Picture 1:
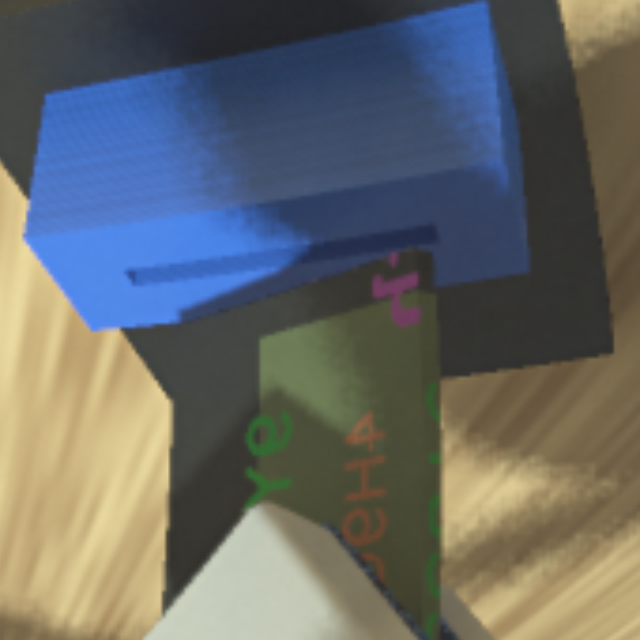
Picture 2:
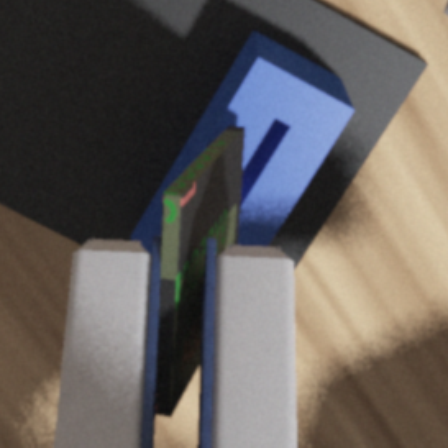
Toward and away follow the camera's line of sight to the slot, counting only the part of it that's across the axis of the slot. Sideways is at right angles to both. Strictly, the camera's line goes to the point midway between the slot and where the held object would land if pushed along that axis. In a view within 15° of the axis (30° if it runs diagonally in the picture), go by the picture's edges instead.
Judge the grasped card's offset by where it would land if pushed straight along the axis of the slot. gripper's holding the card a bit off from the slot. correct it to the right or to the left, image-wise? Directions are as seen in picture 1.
to the left

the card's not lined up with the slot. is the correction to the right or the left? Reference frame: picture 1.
to the left

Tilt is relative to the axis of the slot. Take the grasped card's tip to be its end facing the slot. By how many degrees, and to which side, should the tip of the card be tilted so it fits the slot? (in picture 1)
5° to the right

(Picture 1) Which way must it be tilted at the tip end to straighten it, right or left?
right

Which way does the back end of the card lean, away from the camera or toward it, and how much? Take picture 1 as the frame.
Away from the camera, 15 degrees.

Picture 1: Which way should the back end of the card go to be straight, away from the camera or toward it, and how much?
Toward the camera, 15 degrees.
